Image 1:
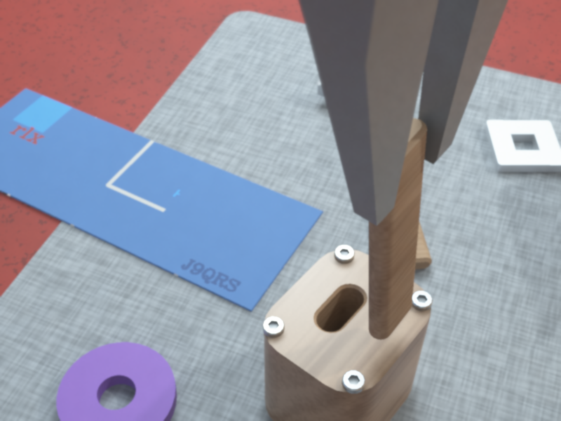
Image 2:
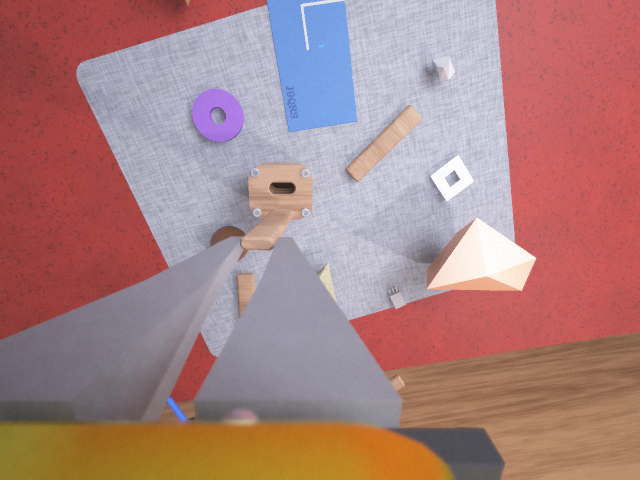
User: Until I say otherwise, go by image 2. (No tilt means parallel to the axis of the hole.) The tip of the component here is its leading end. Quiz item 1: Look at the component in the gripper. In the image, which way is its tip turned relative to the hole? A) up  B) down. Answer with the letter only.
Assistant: B
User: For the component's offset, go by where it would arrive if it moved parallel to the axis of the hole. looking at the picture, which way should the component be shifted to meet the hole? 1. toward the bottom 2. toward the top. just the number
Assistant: 2
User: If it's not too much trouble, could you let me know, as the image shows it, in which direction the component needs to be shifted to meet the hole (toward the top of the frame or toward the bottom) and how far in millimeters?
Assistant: Toward the top of the frame, 17.0 mm
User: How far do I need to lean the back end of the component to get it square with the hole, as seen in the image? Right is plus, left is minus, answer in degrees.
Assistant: 7°
